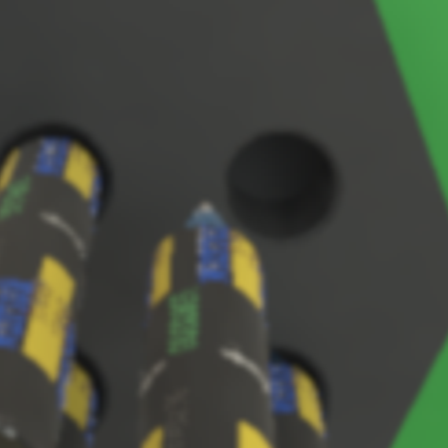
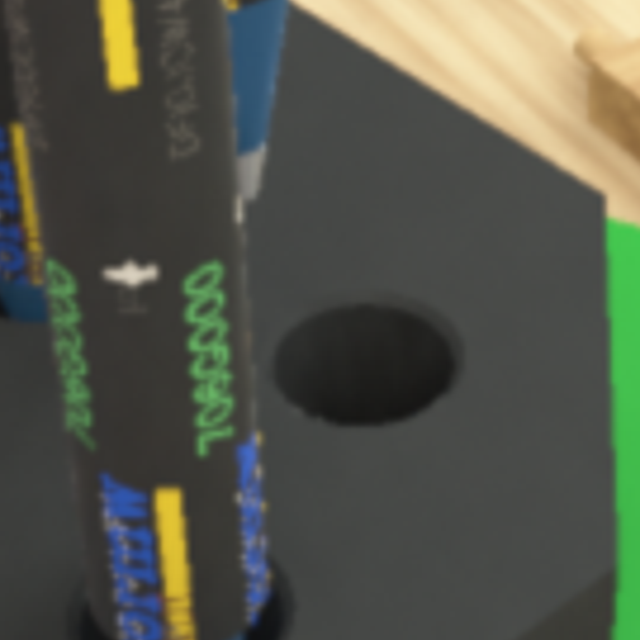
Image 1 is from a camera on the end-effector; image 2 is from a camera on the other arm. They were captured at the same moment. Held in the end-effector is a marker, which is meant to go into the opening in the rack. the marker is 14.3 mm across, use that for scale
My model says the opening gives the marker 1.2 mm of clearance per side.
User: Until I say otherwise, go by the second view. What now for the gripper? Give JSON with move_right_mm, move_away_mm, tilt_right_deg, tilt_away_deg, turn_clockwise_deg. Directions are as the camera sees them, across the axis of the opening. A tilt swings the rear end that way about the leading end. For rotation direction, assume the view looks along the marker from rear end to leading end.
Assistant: {"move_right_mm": 9.6, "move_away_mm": -5.9, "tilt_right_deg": 2, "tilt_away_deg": 3, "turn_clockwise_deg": 0}
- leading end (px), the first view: [205, 209]
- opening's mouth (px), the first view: [280, 188]
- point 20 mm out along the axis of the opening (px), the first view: [287, 226]
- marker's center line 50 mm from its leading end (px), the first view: [205, 355]
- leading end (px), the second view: [248, 195]
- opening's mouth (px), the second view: [362, 356]
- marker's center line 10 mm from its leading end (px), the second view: [237, 107]
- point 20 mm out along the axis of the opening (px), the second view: [357, 182]
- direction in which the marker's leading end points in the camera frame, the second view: [0.06, 0.74, 0.67]
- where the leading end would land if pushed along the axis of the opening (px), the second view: [256, 318]
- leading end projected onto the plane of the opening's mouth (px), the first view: [204, 182]
